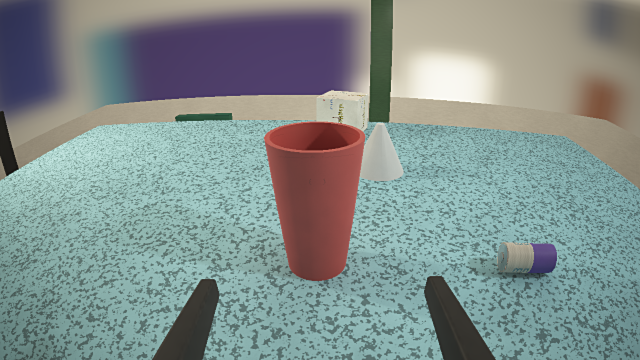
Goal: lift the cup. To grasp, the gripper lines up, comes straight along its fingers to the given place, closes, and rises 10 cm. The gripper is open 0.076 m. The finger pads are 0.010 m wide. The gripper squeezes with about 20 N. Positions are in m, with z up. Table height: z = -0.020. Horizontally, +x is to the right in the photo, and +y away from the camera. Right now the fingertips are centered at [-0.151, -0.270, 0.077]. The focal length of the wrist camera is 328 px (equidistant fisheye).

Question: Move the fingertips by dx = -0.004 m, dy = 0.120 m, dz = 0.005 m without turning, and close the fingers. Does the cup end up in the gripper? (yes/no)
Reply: yes
